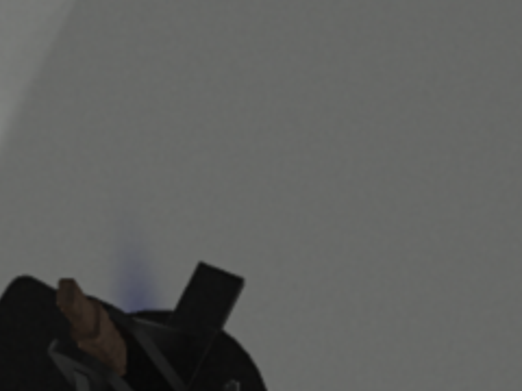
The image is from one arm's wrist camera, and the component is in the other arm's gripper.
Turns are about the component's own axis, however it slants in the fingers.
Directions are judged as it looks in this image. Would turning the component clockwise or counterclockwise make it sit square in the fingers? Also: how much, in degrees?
Clockwise, 27 degrees
